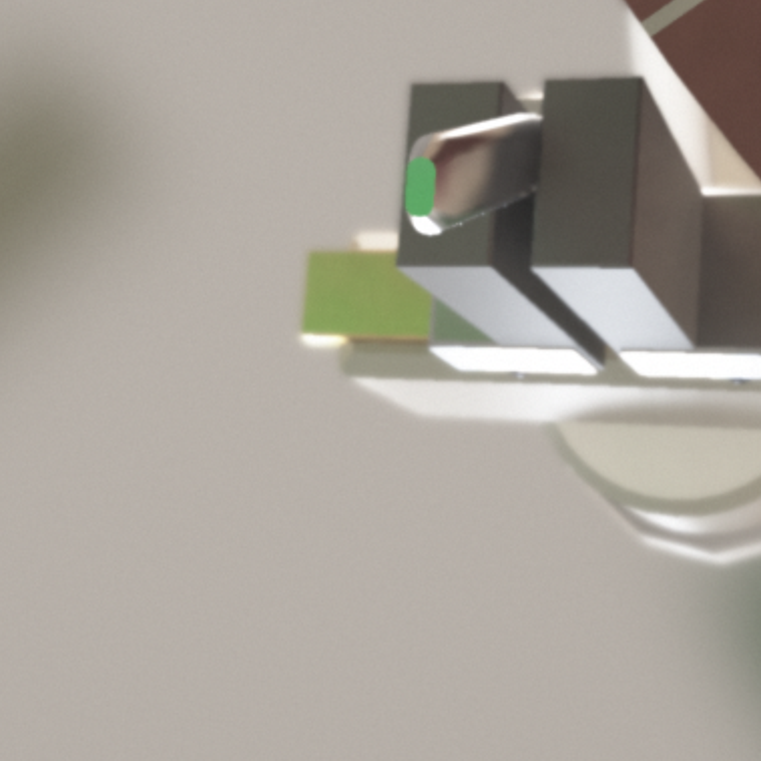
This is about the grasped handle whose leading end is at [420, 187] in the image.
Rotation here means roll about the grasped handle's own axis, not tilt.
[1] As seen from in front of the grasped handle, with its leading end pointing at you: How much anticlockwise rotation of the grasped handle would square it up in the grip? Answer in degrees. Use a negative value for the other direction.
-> 5

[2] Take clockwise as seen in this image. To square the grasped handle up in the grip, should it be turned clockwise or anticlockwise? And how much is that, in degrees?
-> Anticlockwise, 5 degrees

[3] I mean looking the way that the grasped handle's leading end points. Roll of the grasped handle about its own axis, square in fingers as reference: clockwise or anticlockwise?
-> Anticlockwise

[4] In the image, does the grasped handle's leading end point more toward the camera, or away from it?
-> Toward
